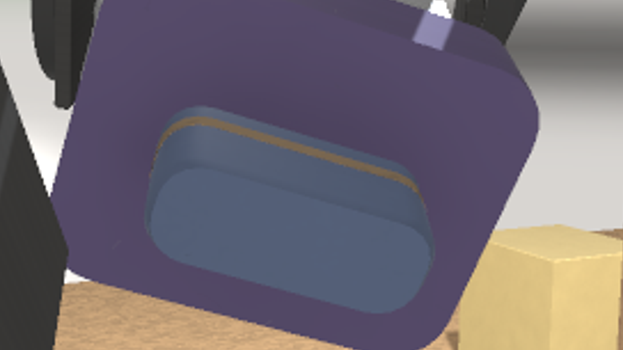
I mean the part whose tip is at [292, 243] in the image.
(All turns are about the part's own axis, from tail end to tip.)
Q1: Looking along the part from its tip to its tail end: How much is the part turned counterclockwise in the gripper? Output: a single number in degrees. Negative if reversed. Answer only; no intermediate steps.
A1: -13
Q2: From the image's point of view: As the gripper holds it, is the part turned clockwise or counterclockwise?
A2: Clockwise
